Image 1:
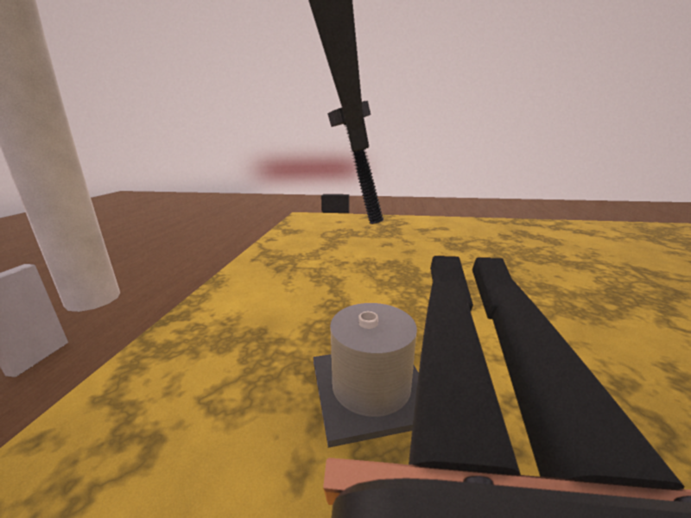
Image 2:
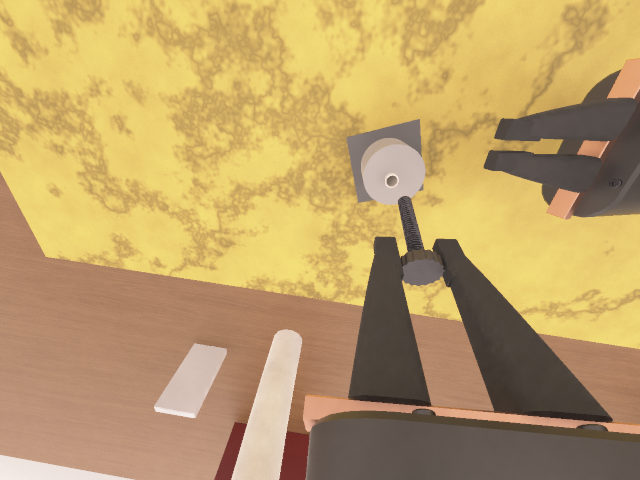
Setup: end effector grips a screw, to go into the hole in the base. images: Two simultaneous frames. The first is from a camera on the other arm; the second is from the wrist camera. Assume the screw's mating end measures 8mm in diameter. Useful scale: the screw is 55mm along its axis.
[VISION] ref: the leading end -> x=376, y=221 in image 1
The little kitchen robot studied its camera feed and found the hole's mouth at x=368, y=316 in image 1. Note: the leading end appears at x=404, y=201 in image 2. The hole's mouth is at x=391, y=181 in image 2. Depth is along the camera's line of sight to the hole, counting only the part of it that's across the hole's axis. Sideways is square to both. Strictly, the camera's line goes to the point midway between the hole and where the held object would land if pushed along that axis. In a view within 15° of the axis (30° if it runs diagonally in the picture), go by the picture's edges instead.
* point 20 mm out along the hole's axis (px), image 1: x=369, y=285
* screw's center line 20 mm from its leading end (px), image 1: x=366, y=183
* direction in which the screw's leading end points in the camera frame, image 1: [0.27, 0.90, 0.35]
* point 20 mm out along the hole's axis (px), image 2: x=396, y=188
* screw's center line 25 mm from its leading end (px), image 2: x=410, y=228
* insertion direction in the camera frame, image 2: [0.10, -0.48, 0.87]
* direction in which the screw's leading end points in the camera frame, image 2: [0.11, -0.70, 0.71]
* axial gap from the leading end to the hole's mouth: 5.6 cm
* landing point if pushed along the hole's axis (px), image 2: x=390, y=177
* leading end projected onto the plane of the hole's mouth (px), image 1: x=373, y=314

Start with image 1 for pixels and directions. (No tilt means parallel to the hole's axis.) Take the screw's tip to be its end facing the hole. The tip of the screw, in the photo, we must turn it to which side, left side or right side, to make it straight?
left

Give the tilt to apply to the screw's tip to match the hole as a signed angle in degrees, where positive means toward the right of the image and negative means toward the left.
-15°

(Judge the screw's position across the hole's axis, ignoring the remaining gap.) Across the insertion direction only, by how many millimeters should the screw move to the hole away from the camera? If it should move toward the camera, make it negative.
-2 mm
